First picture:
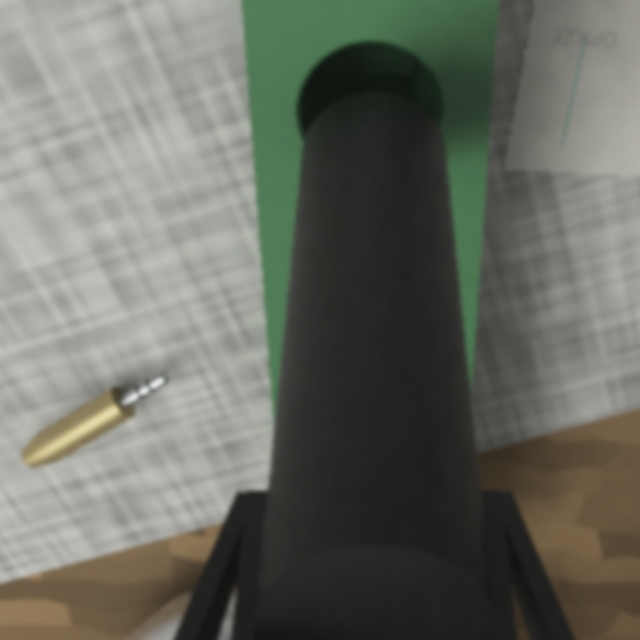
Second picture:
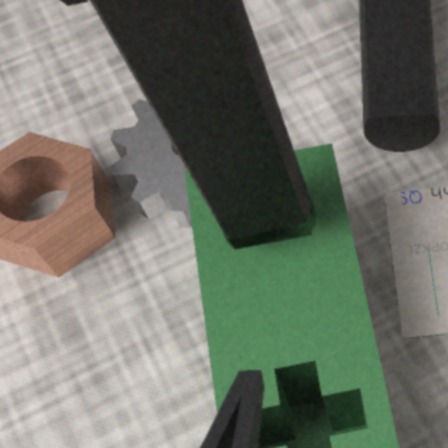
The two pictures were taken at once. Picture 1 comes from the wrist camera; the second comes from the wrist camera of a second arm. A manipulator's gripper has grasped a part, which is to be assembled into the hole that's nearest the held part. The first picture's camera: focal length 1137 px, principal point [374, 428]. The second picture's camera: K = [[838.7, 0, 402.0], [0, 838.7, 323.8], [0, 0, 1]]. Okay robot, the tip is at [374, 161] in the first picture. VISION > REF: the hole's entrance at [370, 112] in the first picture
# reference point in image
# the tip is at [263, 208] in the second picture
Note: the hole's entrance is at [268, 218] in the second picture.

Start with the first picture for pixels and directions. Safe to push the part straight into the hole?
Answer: No. Tilt the part's rear end 4 degrees right, pivoting on its tip. Shift the part 1 mm right and 4 mm towards the camera. Then slide it straight in.
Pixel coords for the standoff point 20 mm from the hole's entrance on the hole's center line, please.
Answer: [378, 162]
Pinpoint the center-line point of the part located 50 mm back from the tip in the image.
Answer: [374, 324]
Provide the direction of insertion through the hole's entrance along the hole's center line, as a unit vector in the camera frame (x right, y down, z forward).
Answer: [-0.07, -0.65, 0.76]
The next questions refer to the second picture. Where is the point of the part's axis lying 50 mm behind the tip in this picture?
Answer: [212, 94]
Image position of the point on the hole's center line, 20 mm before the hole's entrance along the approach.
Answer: [257, 180]
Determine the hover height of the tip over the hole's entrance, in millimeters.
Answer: 12 mm
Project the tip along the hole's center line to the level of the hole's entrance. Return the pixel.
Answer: [270, 229]
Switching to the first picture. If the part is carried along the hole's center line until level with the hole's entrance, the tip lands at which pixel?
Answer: [369, 131]
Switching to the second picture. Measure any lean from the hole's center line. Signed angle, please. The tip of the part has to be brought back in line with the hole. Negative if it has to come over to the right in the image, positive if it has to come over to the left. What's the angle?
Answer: 4°
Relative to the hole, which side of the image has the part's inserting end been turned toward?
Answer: Right
